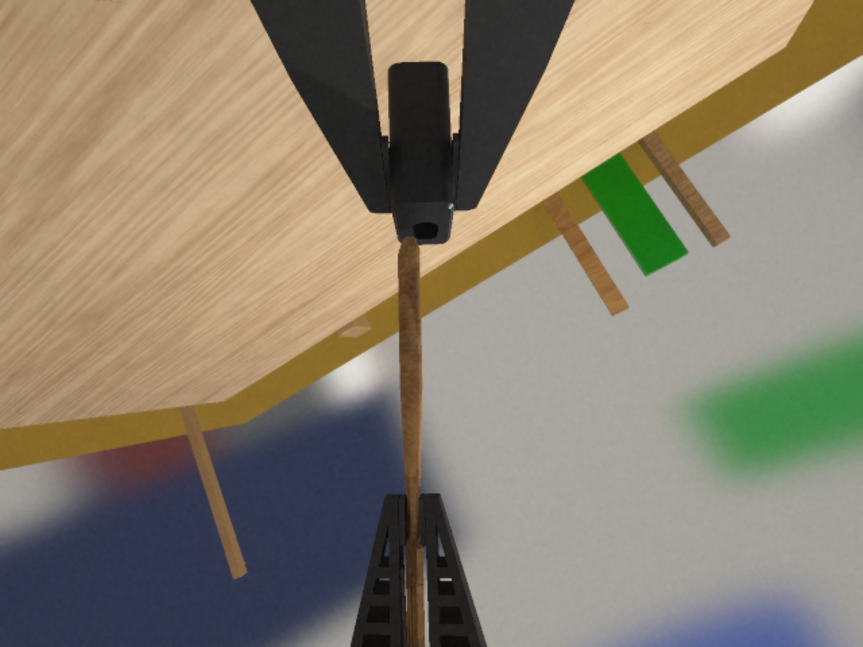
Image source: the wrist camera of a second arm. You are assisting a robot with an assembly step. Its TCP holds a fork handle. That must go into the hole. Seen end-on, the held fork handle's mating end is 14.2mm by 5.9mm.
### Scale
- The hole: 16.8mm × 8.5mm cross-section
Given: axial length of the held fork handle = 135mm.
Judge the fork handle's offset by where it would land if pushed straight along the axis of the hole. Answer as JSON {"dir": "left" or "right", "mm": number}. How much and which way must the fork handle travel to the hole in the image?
{"dir": "right", "mm": 6.0}
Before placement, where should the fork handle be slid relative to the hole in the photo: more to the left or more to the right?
It should be slid more to the right.
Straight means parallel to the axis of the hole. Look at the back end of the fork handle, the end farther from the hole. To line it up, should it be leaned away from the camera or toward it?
Toward it
